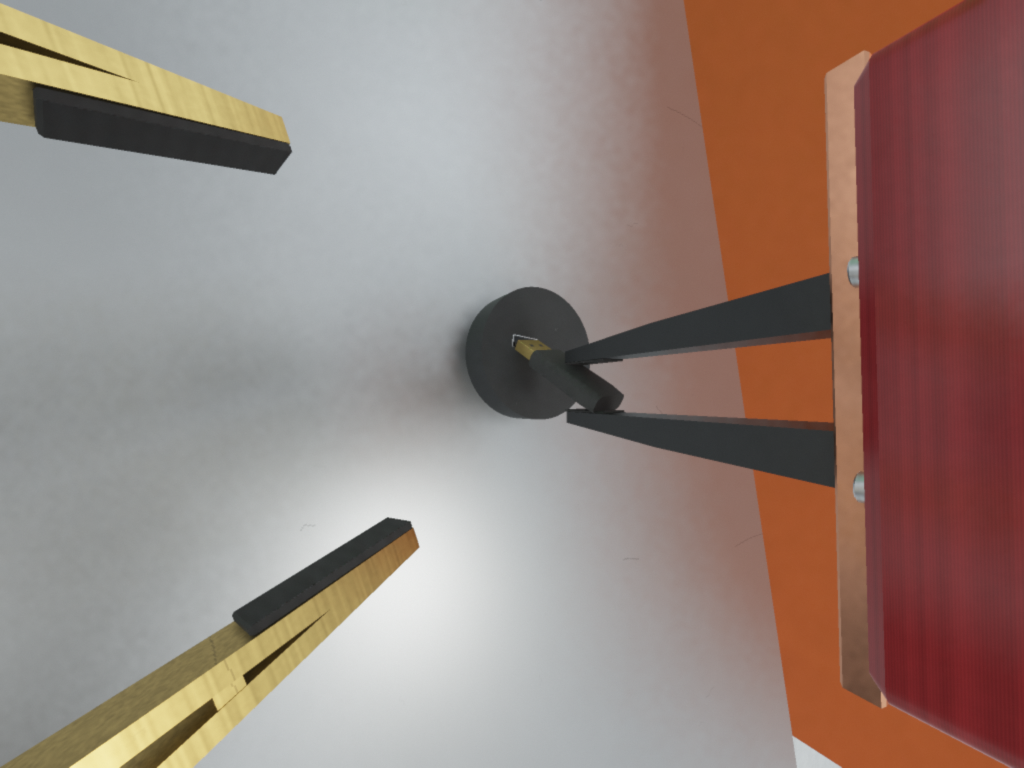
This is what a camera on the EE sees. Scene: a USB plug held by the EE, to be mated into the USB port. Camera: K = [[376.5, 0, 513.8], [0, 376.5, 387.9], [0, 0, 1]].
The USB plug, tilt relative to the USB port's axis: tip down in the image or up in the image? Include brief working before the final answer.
Tip at (526, 344)
30 mm back along its center line: (575, 379)
If it were straight, that would be at (573, 333)
The difference has a component of 46.6 px down in the image
At about 2.73 px/mm, that's 46.6 / 2.73 = 17.1 mm
Its back end leans asin(17.1 / 30) = 35° that way, so its tip points up in the image
Answer: up

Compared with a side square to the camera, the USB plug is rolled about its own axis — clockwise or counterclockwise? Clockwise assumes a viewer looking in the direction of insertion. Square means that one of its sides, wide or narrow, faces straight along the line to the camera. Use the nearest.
counterclockwise

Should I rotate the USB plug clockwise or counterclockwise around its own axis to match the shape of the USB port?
clockwise

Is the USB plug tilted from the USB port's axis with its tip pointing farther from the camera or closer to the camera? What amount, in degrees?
closer, 2 degrees

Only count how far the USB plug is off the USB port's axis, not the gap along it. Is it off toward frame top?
No
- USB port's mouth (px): (525, 343)
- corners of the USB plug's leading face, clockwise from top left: (517, 339), (538, 339), (535, 349), (514, 349)
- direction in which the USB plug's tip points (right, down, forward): [-0.59, -0.51, 0.62]
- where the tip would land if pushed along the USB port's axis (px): (523, 345)
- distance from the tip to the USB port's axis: 1.3 mm
